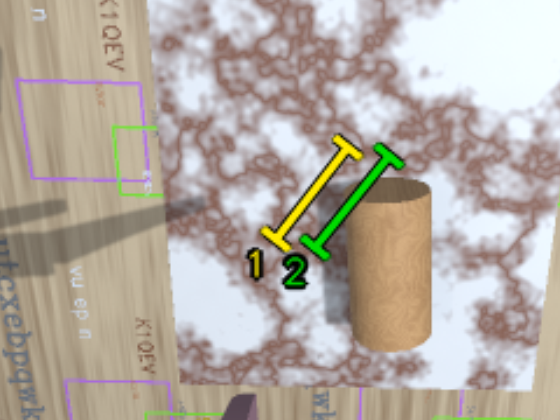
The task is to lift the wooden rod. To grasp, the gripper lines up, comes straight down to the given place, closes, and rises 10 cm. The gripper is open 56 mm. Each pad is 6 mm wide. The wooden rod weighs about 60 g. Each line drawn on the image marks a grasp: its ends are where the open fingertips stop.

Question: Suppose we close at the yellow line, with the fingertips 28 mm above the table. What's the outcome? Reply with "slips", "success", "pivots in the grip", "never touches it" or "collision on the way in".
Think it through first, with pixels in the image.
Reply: Open fingertips: [275, 239] and [347, 147]
Way in: clear.
Between the pads: nothing. They close 10 mm to the side of it.
Answer: never touches it
